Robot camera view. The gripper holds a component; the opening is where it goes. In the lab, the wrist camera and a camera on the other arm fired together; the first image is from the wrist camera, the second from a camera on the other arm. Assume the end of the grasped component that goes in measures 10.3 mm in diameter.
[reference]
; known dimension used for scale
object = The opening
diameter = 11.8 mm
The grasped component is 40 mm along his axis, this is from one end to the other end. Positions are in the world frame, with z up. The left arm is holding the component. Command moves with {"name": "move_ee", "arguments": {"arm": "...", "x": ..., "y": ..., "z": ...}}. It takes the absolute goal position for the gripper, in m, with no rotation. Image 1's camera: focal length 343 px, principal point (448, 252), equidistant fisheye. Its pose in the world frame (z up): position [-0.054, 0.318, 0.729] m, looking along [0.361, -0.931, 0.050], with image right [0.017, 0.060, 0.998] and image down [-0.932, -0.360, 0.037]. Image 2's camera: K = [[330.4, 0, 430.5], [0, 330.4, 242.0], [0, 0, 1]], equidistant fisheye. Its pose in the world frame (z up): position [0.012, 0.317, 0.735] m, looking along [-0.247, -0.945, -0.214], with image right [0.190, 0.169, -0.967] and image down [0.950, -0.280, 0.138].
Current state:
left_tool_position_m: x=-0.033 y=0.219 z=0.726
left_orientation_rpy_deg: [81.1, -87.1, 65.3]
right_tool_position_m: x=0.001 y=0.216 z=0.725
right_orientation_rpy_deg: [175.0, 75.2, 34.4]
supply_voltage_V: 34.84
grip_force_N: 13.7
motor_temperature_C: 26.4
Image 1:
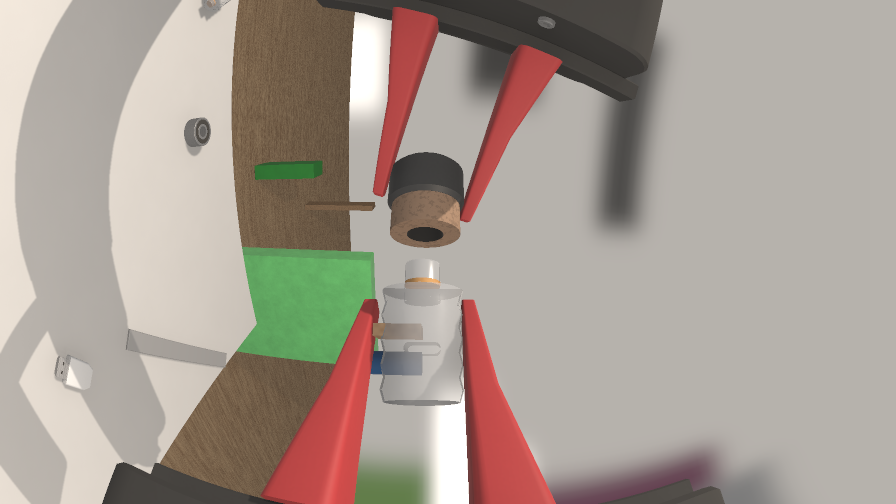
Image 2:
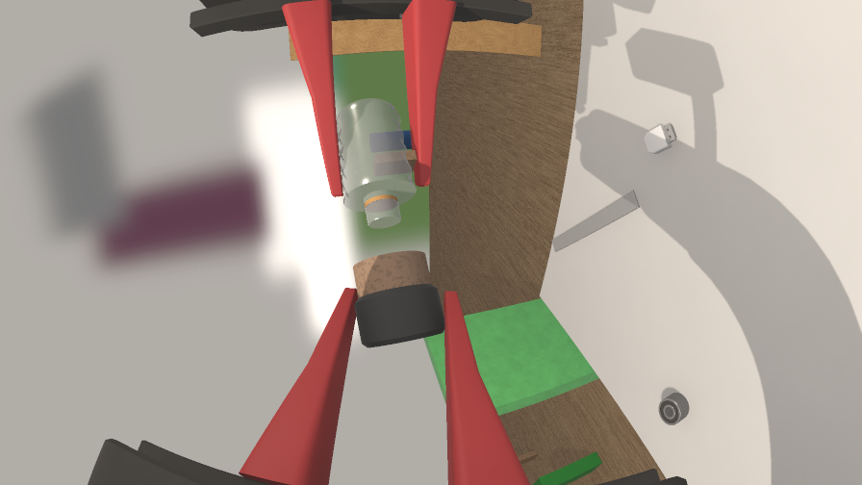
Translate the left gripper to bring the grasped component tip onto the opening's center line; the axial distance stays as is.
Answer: {"name": "move_ee", "arguments": {"arm": "left", "x": -0.033, "y": 0.215, "z": 0.726}}
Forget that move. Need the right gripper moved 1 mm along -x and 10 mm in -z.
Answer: {"name": "move_ee", "arguments": {"arm": "right", "x": 0.000, "y": 0.216, "z": 0.715}}
